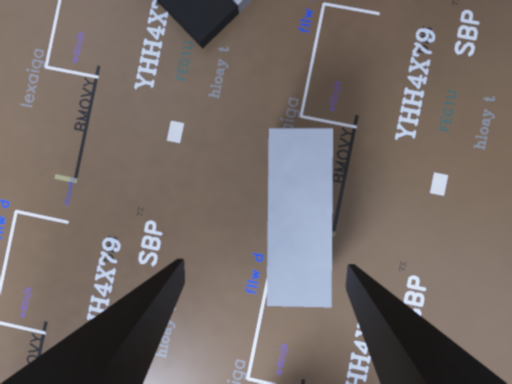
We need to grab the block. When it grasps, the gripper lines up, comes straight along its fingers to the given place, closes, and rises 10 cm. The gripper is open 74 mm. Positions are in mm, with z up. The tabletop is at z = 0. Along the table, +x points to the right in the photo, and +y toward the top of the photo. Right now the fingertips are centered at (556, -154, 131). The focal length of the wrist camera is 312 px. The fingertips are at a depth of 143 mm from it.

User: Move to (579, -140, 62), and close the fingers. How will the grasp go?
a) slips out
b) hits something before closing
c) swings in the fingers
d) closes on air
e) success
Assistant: d

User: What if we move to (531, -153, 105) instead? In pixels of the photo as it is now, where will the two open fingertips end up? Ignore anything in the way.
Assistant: (151, 256) and (286, 261)

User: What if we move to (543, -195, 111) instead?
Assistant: (169, 338) and (311, 344)
